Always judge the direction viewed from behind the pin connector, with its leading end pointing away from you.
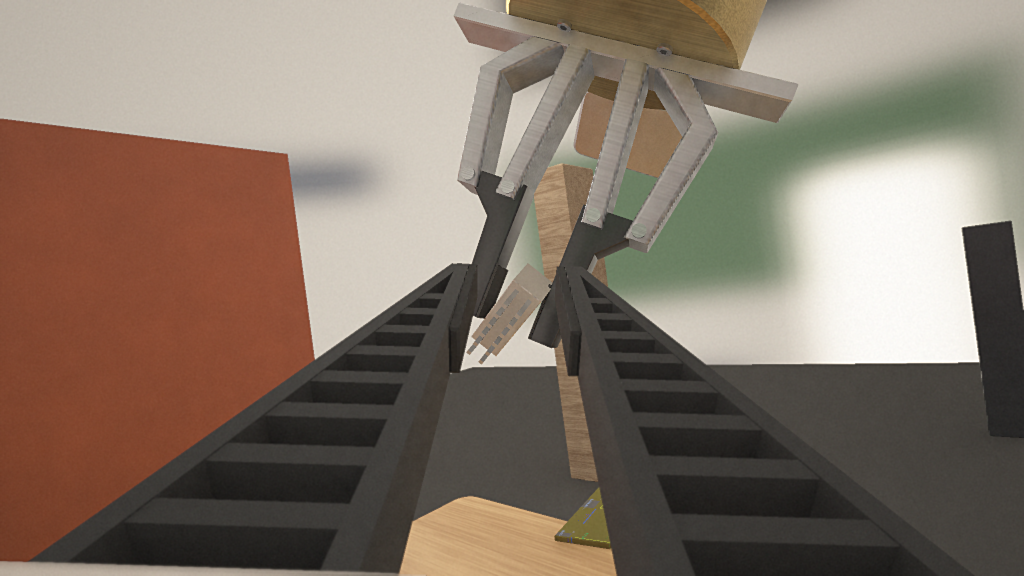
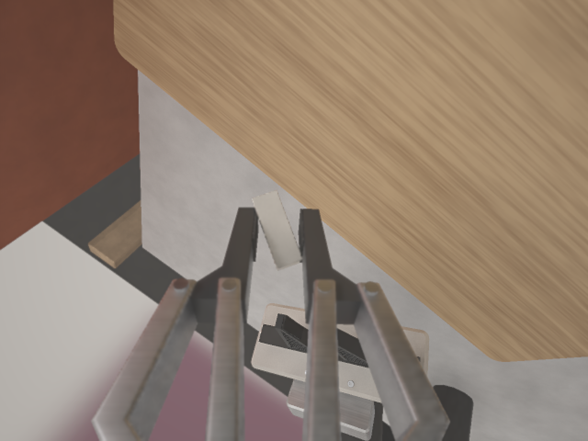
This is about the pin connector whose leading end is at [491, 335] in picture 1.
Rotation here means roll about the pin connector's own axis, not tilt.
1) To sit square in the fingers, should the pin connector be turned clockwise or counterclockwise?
clockwise
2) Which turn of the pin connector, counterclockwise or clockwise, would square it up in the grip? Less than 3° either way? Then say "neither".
clockwise
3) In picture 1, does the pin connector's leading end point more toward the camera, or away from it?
toward
